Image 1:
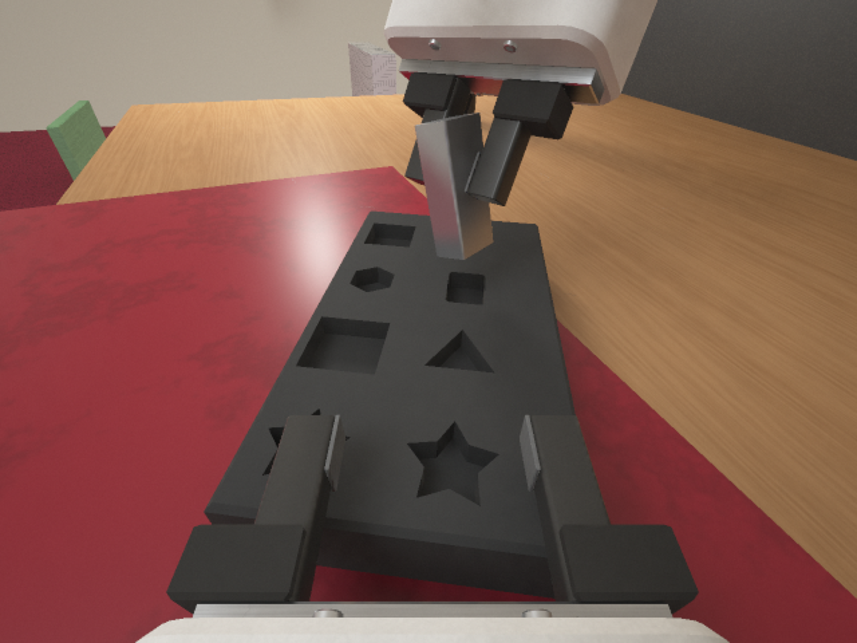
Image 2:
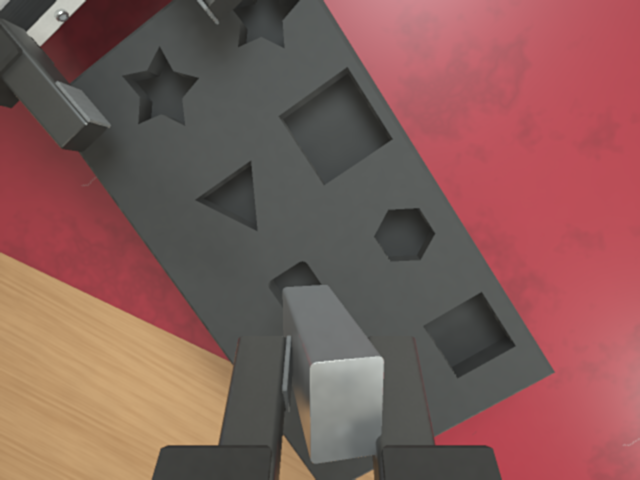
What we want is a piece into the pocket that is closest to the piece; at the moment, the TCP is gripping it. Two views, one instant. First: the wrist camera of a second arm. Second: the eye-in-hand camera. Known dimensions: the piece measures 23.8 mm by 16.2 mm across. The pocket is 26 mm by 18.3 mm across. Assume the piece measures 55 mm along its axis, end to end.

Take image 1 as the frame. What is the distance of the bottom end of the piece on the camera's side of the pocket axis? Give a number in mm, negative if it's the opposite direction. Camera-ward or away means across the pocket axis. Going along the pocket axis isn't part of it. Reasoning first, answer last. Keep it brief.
Image 1: tip at (465, 249), pocket at (466, 287)
Image 2: tip at (306, 319), pocket at (303, 298)
Let g be the gap along the axis, d the offset away from image 1's camera, and s the offset to the right in image 1
s ≈ -2.1 mm
In image 1 it looks 17.5 mm out along the axis: 0.83 g + 0.56 d = 17.5
In image 2 it looks 3.6 mm across the axis (right is positive): 0.82 d - 0.57 s = 3.6
Solving: g = 19.1 mm, d = 2.9 mm
Final answer: -2.9
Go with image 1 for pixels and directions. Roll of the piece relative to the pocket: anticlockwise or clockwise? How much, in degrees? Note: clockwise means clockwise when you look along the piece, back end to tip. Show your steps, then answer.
Across its tip, its midline runs from (451, 247) to (479, 250)
Matched to the pocket, that would run from (448, 251) to (483, 247)
So it's rolled about 34° clockwise
Final answer: clockwise, 34°
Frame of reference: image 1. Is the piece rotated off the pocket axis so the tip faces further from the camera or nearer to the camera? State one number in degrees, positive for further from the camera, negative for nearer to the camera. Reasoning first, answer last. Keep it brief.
If it were straight, the piece would be seen about 61° from end-on
It's seen about 71° from end-on
Its back end leans 71 - 61 = 10° further from the camera, so its tip points nearer to the camera
Final answer: -10
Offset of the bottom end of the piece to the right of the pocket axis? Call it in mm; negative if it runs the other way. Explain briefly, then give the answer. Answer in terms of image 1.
Tip at (465, 249), pocket at (466, 287)
Gap along the axis ≈ 19.2 mm
Pushed straight in, it lands at (462, 283)
Its miss has a component of 4.4 px to the left
Scale that way ≈ 2.05 px/mm
Offset = 4.4 / 2.05 = 2.1 mm
Final answer: -2.1
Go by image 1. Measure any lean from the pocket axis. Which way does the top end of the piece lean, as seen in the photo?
Left
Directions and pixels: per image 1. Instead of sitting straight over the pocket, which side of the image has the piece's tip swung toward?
Right
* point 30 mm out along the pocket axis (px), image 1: (472, 231)
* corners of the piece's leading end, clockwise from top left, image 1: (435, 256), (466, 239), (494, 241), (463, 260)
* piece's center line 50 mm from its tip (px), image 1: (449, 131)
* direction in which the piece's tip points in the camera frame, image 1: [0.17, 0.87, 0.47]
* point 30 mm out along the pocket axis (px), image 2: (291, 327)
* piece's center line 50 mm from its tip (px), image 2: (341, 399)
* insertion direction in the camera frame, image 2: [0.07, -0.17, 0.98]
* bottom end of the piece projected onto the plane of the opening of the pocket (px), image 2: (312, 301)
